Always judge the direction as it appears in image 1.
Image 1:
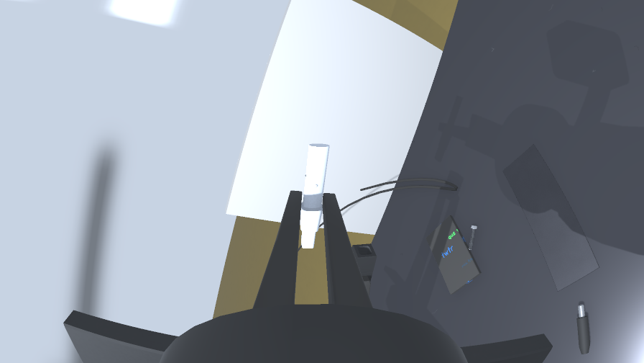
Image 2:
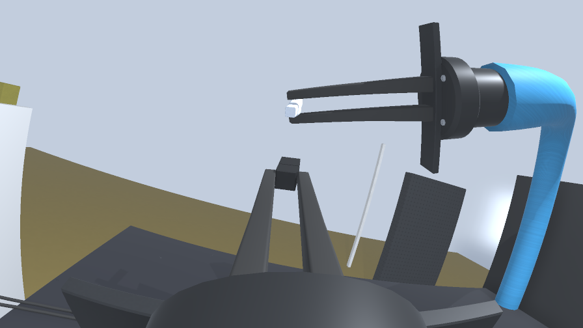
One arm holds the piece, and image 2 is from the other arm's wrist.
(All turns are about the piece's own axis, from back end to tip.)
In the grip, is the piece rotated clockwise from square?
no
